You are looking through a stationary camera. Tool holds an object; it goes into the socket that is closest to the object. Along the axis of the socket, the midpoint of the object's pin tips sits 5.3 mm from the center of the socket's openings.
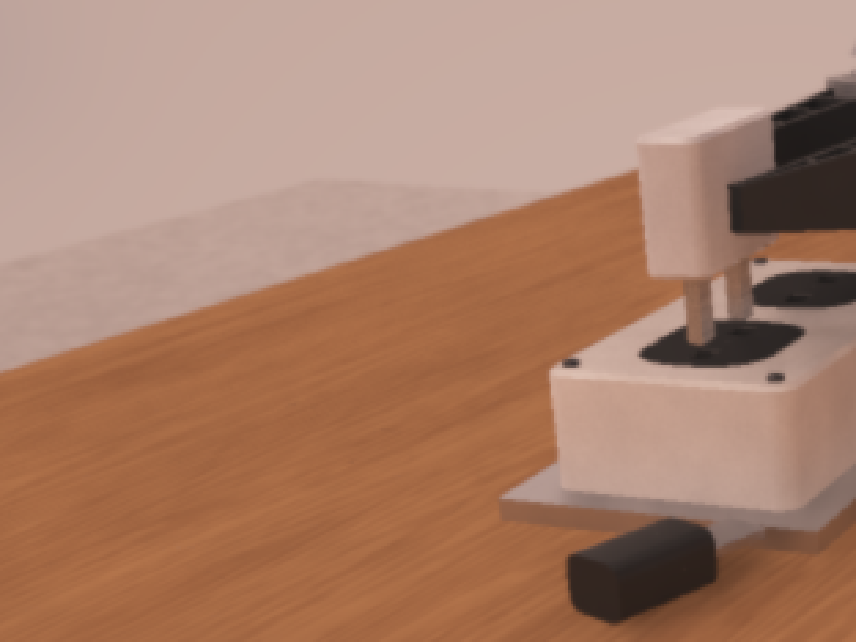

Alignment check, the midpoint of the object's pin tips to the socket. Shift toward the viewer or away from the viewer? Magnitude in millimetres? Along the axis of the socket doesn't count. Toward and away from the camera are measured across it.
Can't tell exactly from this view: probably between 4.0 mm away and 16.0 mm away. I'd look again from closer, or from another side.
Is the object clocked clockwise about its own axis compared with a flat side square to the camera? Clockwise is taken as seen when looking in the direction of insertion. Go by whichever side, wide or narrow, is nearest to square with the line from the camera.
Yes
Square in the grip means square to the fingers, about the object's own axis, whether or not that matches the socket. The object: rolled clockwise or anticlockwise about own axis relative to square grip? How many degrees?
23° anticlockwise
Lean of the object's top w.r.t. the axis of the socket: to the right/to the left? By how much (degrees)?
1° left
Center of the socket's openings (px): (723, 342)
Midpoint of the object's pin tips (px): (721, 330)
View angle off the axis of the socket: 75°
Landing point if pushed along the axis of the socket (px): (723, 351)
